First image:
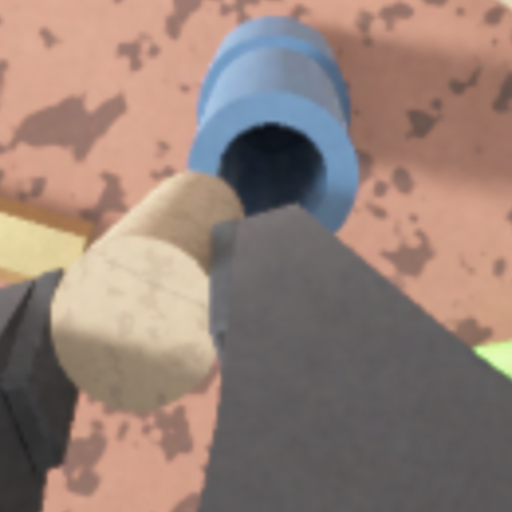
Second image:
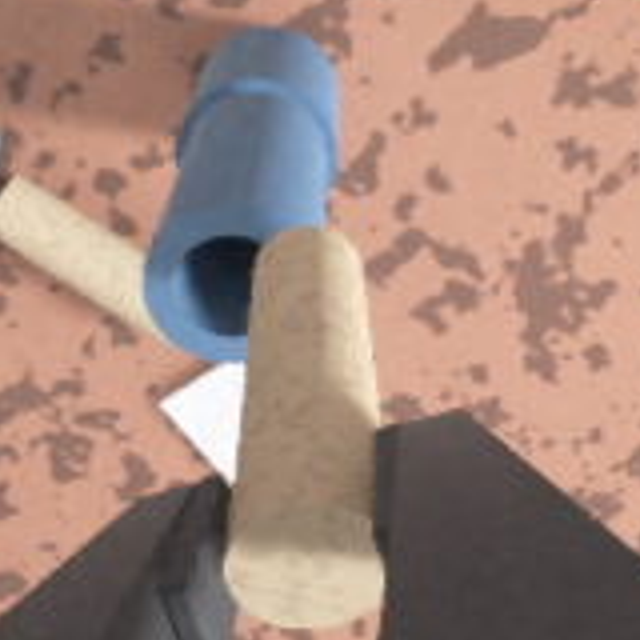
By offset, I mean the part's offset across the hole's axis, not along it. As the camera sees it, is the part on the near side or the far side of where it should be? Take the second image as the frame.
the near side
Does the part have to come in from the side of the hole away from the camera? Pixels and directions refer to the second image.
No
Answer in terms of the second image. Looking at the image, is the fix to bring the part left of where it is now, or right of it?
The fix is to bring it left.
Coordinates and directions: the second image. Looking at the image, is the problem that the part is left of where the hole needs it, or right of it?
It's right of it.
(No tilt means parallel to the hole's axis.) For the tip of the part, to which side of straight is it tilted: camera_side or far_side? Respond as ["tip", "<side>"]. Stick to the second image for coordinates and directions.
["tip", "camera_side"]
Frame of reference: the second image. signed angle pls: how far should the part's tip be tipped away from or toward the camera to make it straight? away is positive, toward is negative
+6°
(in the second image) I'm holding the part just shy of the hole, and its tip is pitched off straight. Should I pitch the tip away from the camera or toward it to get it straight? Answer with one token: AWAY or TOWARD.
AWAY
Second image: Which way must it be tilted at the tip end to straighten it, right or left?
right
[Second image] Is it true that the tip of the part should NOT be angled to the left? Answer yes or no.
yes
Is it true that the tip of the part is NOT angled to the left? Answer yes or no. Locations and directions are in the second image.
no
